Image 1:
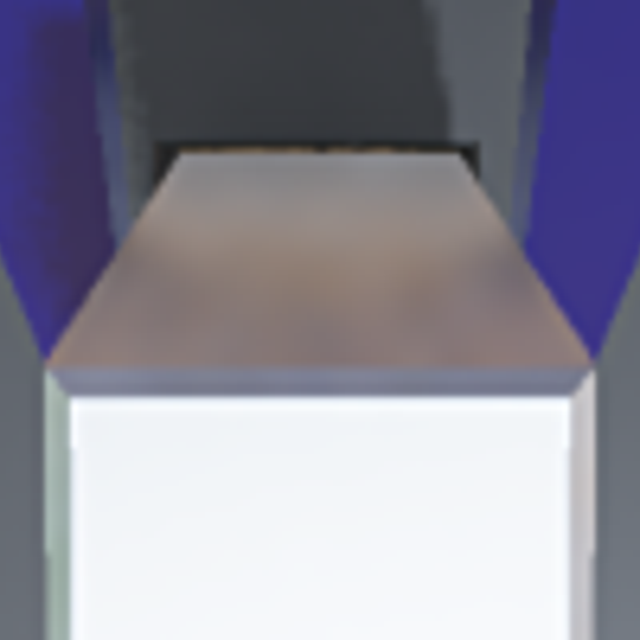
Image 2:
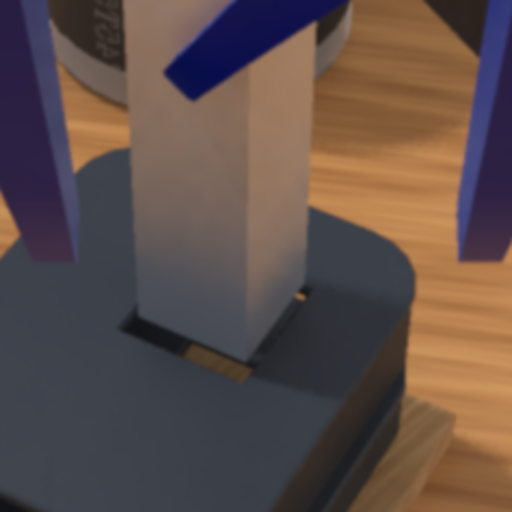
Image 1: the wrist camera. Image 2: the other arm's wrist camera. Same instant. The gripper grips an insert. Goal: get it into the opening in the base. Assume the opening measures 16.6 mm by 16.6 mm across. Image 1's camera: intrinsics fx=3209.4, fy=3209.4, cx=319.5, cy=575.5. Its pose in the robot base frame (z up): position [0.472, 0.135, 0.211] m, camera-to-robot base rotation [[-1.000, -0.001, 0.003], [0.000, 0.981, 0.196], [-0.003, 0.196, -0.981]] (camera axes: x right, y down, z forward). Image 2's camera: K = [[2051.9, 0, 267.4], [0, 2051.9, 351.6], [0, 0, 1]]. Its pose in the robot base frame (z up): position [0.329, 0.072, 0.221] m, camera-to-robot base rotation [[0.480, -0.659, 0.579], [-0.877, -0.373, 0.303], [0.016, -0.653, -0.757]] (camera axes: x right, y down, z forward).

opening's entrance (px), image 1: (317, 302)
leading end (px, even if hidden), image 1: (320, 288)
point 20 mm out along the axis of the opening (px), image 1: (315, 349)
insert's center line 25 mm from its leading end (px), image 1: (320, 346)
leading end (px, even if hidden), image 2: (222, 303)
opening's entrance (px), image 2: (215, 309)
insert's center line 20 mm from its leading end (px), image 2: (222, 184)
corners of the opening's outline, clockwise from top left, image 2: (190, 241), (309, 289), (242, 380), (121, 328)
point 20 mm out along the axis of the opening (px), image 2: (215, 190)
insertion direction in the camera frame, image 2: [-0.02, 0.65, 0.76]
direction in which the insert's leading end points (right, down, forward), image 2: [-0.02, 0.65, 0.76]
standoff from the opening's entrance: 1.6 mm
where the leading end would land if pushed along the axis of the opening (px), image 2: (222, 312)
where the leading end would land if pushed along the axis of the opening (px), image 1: (320, 284)

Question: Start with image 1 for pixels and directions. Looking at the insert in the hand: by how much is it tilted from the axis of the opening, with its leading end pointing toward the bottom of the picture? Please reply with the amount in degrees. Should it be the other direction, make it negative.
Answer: 0.1

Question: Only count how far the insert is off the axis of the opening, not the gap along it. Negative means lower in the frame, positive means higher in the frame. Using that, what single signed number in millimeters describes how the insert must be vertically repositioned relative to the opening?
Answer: -1.0 mm

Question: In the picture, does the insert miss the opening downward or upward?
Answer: It misses upward in the picture.

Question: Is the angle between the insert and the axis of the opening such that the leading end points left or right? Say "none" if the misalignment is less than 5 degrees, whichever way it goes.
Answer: none

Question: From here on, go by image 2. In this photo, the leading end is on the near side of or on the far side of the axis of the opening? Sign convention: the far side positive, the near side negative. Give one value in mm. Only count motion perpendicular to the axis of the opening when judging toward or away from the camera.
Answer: -0.6

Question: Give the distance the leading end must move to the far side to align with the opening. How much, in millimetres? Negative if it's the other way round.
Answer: 0.6
